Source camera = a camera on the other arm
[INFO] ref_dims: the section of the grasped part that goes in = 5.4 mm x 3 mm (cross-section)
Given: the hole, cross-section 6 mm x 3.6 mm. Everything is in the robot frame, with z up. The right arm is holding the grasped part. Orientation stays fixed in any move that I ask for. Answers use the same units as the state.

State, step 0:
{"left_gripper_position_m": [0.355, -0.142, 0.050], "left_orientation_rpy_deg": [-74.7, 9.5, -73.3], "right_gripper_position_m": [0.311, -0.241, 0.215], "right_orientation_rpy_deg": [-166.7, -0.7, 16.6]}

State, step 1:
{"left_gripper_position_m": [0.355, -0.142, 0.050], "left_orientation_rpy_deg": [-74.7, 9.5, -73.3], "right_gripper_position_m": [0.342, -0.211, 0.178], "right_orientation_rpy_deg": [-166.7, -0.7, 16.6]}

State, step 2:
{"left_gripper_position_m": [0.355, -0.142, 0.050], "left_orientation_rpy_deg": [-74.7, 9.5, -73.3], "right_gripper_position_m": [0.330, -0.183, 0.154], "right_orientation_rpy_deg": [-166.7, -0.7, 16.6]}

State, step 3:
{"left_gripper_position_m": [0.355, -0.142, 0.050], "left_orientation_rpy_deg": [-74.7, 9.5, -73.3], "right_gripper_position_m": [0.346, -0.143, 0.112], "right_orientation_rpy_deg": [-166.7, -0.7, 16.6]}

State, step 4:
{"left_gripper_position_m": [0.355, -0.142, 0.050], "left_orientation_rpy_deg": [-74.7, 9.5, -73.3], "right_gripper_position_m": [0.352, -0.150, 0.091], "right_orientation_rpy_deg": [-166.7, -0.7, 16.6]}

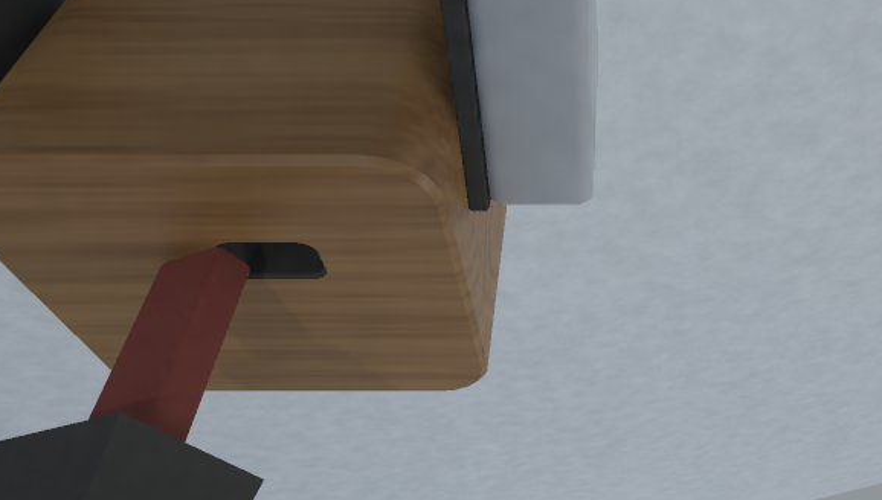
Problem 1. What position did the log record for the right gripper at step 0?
[0.311, -0.241, 0.215]
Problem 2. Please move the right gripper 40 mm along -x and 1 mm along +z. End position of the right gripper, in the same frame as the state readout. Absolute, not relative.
[0.312, -0.150, 0.092]
